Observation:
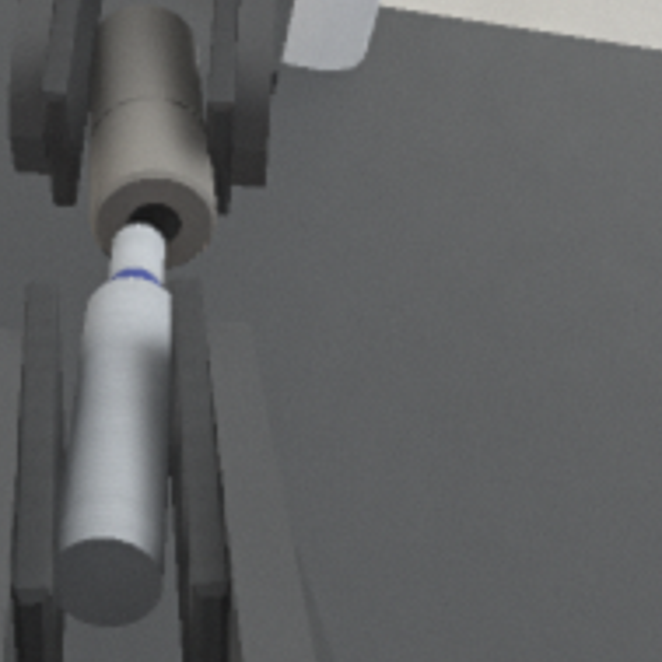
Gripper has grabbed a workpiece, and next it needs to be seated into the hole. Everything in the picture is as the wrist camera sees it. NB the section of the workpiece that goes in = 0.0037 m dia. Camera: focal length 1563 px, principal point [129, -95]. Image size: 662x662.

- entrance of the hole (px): [153, 224]
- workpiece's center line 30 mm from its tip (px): [107, 559]
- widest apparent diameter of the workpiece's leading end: 51 px
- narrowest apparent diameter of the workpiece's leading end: 44 px
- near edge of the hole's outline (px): [152, 202]
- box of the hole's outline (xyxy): [126, 202, 181, 246]
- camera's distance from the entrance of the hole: 11.7 cm
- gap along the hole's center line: 3 mm
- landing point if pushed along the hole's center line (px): [137, 217]
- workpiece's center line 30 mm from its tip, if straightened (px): [155, 606]

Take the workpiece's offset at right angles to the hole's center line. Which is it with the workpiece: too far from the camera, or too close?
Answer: Too close to the camera, 1 mm.

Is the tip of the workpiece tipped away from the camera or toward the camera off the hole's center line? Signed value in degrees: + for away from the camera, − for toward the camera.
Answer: +6.7
